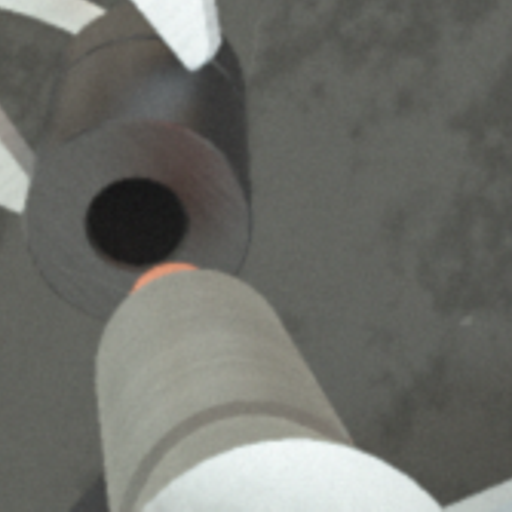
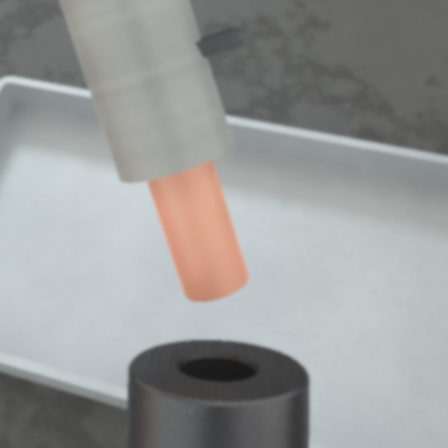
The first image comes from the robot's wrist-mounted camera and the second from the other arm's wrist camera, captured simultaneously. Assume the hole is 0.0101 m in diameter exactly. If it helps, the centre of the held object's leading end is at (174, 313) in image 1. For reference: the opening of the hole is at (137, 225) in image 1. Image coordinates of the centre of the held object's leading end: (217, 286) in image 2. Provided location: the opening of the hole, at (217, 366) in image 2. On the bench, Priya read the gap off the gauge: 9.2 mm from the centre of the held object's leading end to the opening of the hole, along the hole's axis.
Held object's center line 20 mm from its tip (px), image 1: (195, 374)
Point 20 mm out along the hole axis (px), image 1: (126, 342)
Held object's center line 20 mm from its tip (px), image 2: (174, 154)
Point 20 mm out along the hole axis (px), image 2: (219, 215)
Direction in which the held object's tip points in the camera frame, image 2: [0.31, 0.95, 0.09]
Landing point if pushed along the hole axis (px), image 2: (216, 352)
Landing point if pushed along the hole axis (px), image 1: (176, 260)
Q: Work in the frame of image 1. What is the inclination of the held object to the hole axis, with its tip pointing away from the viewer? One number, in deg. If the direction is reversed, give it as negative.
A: 19.8
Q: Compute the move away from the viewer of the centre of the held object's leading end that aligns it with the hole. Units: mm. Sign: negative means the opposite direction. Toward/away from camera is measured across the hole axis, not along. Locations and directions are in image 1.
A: -3.8
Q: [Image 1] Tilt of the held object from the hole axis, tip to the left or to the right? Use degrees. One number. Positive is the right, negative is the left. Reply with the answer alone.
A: -5.1
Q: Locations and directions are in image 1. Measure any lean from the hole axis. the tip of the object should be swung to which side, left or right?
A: right
